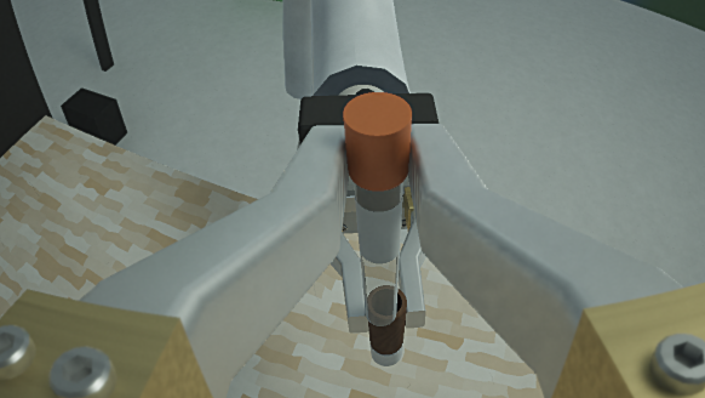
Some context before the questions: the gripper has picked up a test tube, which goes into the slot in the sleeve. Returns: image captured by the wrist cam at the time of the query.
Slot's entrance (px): (386, 302)
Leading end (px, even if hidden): (381, 313)
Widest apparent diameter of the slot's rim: 31 px
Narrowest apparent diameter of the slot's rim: 27 px
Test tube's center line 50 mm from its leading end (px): (379, 223)
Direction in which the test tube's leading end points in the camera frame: [0.00, 0.75, 0.66]
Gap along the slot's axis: 10.4 mm
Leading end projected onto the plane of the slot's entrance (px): (381, 326)

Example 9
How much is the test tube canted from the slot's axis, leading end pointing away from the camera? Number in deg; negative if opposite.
1

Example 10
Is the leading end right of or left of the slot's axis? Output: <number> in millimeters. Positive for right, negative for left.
-1.9

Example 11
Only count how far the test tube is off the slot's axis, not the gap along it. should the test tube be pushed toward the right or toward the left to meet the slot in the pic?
toward the right

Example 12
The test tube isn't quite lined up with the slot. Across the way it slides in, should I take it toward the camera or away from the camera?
away
